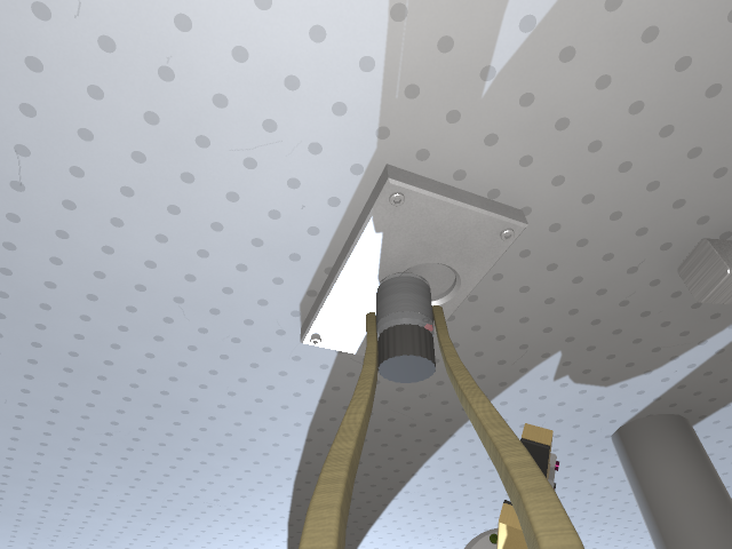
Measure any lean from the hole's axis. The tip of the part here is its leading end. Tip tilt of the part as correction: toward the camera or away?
As correction, the tip should be tilted 3° away from the camera.
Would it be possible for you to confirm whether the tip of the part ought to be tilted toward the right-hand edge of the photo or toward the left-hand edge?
It ought to be tilted toward the left-hand edge.
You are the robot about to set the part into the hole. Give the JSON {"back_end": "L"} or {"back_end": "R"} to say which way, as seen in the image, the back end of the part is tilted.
{"back_end": "L"}
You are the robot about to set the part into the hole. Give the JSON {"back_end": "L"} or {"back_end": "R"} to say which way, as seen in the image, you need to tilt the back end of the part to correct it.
{"back_end": "R"}
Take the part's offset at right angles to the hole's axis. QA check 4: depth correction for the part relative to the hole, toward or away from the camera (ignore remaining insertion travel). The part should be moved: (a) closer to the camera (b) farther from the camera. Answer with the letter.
b
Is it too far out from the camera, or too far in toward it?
Too far in toward the camera, 3.4 mm.
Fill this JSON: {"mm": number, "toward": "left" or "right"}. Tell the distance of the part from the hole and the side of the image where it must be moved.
{"mm": 9.2, "toward": "right"}
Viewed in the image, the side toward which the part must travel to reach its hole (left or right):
Right
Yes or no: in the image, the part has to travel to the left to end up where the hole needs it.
No
